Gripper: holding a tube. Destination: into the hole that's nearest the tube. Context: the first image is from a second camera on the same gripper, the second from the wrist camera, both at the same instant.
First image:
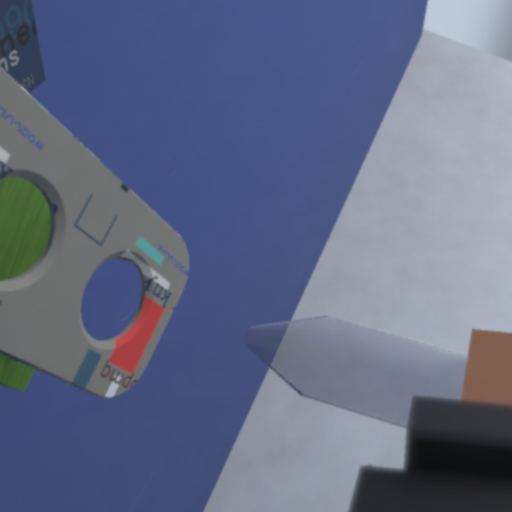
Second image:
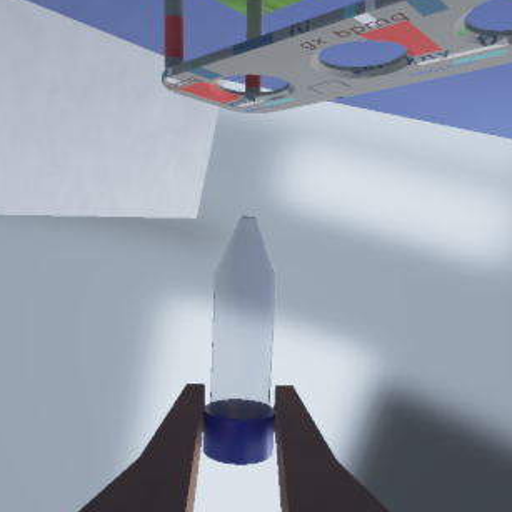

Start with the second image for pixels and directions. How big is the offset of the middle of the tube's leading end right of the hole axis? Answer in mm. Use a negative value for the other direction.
-0.4
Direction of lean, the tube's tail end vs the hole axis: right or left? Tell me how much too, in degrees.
left, 1°
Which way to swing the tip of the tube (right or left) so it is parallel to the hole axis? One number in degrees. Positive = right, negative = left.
-1
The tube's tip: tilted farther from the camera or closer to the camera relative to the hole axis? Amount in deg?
farther, 1°
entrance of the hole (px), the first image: (118, 300)
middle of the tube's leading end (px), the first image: (250, 336)
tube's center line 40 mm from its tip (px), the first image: (419, 386)
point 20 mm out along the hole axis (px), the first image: (195, 320)
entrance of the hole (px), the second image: (252, 89)
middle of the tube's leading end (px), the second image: (248, 217)
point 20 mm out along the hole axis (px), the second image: (250, 166)
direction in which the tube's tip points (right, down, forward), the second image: [0.04, -0.98, -0.17]
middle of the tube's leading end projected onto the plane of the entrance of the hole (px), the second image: (251, 89)
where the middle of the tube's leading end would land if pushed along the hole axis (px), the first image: (118, 301)
